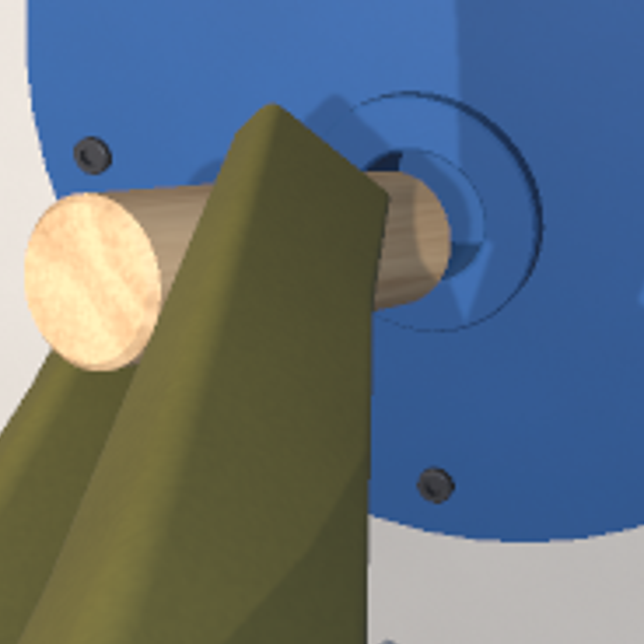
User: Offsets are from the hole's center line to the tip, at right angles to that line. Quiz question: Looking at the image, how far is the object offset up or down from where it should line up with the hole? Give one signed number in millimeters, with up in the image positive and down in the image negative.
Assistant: -1 mm
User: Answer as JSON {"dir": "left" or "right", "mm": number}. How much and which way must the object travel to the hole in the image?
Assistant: {"dir": "right", "mm": 1}
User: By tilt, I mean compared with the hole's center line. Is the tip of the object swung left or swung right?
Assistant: It's swung right.
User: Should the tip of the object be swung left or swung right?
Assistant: It should be swung left.
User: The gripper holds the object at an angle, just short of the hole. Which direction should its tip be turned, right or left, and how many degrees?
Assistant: Left, 11 degrees
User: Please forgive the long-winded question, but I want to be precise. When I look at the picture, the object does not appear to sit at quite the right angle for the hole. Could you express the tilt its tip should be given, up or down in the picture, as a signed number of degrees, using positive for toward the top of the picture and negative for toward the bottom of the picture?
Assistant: +13°
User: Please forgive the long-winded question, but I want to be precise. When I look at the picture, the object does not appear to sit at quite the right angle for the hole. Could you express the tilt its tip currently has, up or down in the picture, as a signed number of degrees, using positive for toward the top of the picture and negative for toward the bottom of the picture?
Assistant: -13°
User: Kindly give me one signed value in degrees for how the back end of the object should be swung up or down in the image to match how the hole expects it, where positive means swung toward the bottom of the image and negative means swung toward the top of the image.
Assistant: +13°
